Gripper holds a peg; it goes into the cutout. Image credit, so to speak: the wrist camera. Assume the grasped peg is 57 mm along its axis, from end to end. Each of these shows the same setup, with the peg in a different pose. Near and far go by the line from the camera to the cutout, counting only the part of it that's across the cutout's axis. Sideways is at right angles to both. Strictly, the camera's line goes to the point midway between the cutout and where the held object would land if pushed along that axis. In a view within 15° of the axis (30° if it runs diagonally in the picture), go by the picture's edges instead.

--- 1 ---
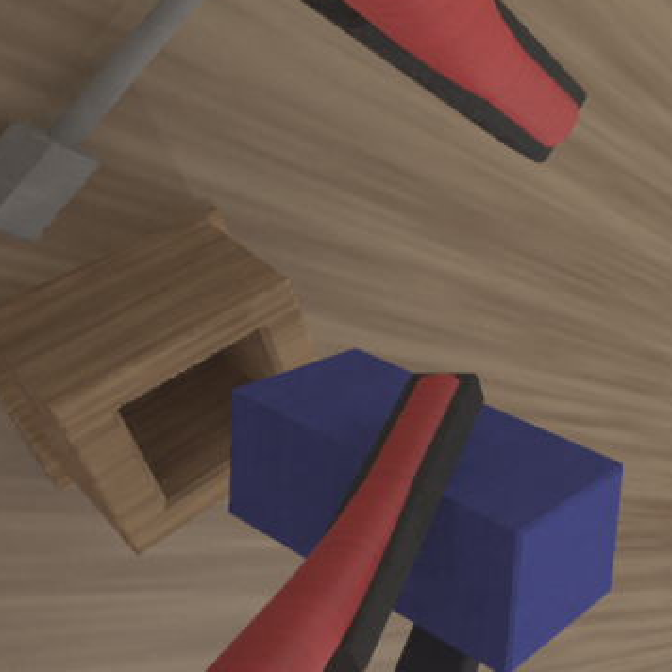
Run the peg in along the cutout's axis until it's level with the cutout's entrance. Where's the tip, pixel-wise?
[239, 379]

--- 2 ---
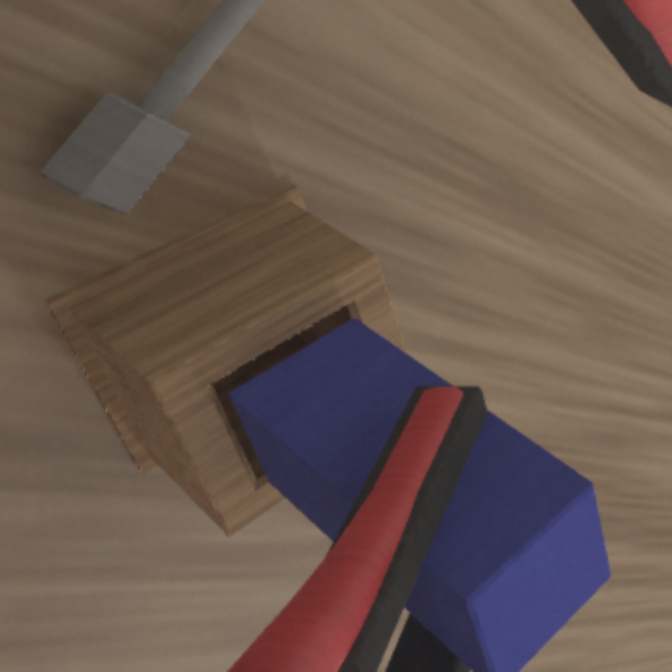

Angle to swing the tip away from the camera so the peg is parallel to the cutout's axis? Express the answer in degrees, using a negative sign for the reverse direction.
0.0

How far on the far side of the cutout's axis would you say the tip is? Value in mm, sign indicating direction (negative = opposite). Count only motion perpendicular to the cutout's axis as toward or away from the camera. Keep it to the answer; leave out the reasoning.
0

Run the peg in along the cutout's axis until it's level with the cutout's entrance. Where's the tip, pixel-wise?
[305, 393]

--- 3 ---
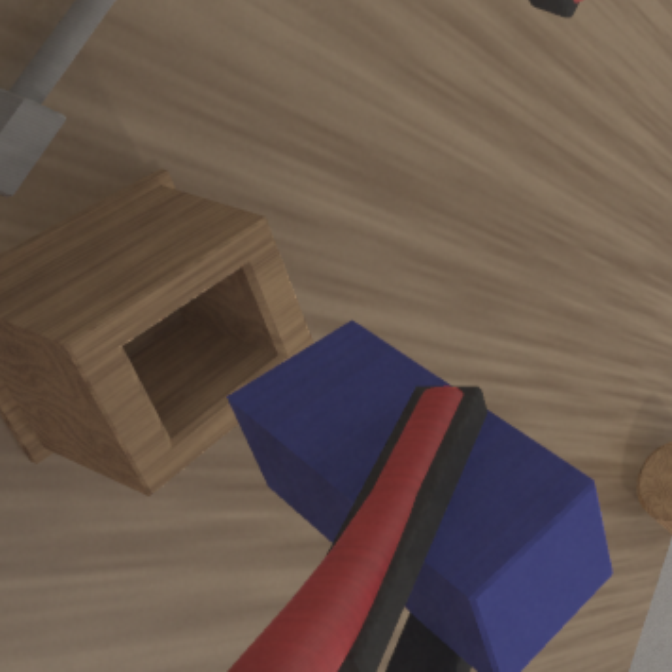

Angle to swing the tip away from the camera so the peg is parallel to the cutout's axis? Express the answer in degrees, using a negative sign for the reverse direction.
-6.3

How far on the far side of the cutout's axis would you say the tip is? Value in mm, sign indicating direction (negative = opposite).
-2

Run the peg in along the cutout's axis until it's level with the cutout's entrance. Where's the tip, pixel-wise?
[196, 357]

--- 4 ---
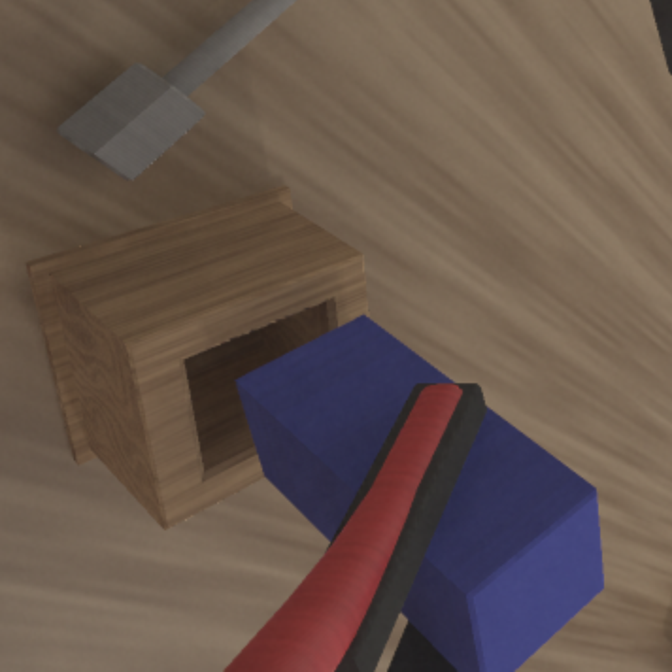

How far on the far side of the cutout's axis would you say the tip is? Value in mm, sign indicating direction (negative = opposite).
+2

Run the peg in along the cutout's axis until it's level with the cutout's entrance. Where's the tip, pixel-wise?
[294, 376]

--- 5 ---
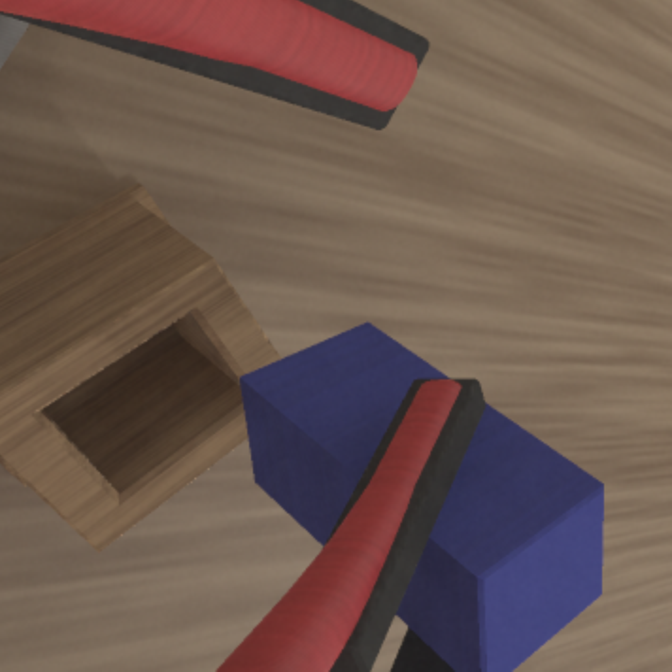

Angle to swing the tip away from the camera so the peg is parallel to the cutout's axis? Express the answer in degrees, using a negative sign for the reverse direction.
-0.1

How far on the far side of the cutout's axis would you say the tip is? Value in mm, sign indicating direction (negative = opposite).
+7

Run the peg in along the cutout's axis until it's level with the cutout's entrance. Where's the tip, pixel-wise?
[263, 359]

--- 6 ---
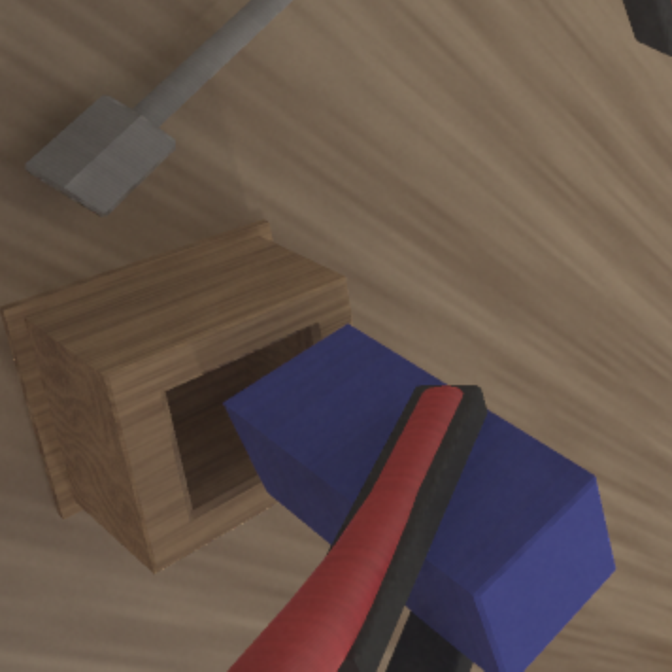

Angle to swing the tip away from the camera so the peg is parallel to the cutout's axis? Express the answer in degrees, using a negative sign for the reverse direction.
+3.3

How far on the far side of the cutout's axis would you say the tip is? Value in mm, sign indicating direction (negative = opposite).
+3

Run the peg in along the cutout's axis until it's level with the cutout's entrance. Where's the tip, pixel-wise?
[294, 398]

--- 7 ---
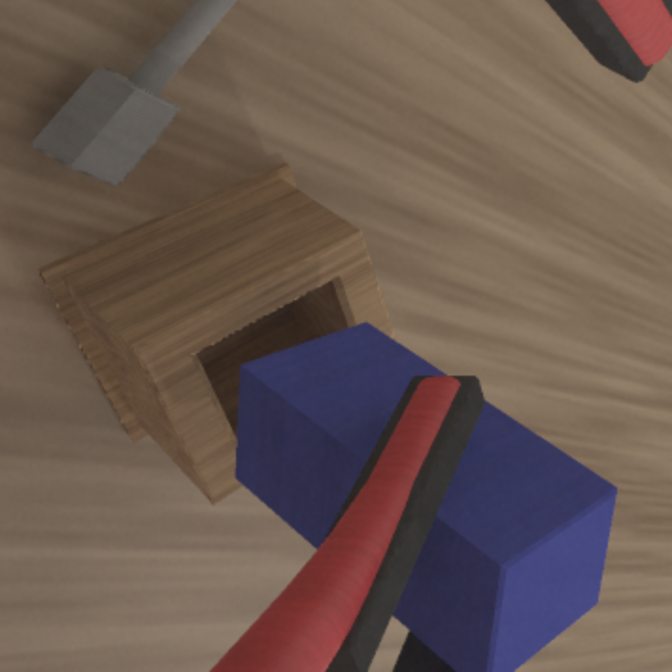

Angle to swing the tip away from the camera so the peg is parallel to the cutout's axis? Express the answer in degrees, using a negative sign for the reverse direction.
+3.8

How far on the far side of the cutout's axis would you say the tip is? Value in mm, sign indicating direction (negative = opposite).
-1

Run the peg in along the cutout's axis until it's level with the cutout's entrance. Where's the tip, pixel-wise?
[277, 373]

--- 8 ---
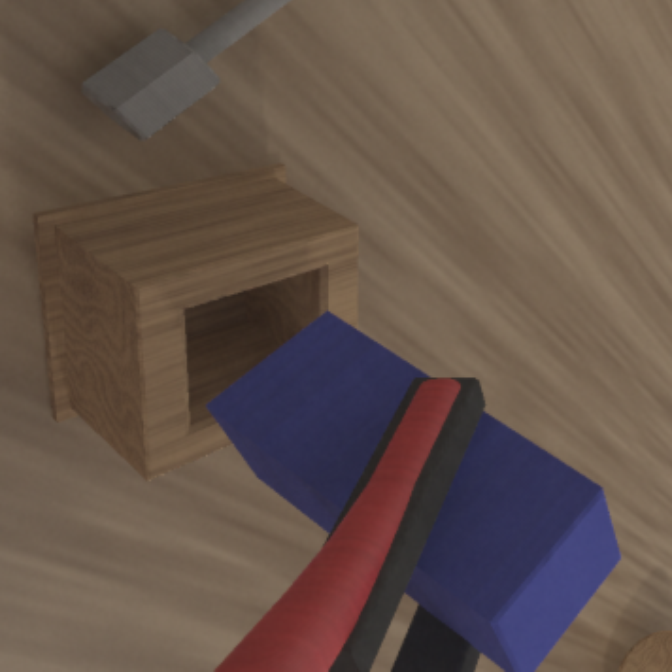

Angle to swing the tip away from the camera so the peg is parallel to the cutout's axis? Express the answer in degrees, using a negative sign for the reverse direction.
+6.7

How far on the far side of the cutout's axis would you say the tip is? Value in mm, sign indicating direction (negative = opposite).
-2

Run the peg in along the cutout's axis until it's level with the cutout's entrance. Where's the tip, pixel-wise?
[239, 353]
